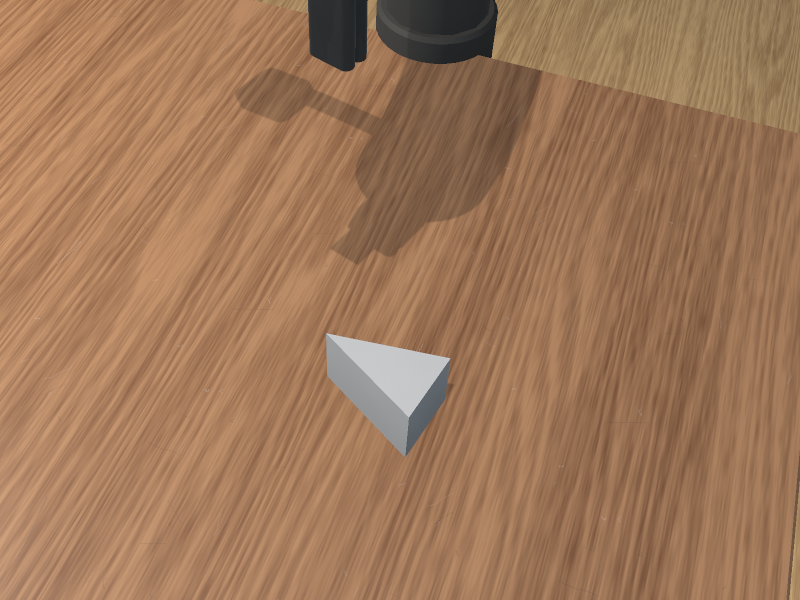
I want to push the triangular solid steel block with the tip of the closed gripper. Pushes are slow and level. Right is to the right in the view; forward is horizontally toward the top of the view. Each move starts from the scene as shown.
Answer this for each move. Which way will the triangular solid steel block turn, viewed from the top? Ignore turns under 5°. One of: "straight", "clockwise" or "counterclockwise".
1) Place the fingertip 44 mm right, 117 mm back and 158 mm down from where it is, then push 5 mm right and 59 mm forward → counterclockwise
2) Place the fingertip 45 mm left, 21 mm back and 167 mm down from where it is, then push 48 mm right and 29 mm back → straight
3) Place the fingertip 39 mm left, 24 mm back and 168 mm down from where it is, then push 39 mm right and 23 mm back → straight
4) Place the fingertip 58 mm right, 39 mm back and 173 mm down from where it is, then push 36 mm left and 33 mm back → clockwise
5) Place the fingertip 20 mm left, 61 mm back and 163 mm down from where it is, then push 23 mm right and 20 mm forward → clockwise
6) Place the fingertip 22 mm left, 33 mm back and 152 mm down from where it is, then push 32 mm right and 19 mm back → straight
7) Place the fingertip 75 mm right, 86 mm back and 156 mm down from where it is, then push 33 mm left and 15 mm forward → straight
